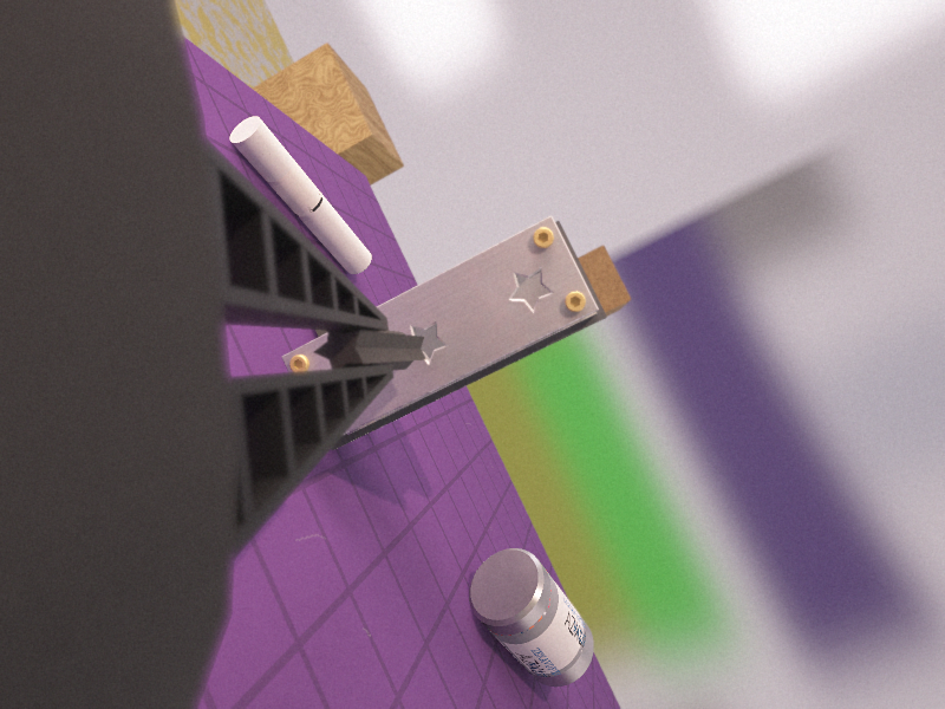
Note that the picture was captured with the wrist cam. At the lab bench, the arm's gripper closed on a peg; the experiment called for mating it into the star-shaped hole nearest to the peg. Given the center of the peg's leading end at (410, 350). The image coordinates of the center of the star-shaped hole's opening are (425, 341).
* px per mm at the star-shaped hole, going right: 2.9

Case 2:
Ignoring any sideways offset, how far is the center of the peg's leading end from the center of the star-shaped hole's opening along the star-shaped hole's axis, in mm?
Hard to tell from nearly end-on: roughly 2 to 24 mm. A look from the side would help.
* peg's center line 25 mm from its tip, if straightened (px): (386, 351)
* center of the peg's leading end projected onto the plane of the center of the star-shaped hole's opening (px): (417, 349)

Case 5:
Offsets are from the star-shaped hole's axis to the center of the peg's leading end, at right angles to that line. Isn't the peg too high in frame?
No

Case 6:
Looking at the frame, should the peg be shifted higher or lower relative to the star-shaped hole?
Higher

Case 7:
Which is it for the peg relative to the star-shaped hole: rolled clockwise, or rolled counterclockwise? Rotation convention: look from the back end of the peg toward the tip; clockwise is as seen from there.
clockwise

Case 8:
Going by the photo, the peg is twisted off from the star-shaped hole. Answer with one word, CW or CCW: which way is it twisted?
CW
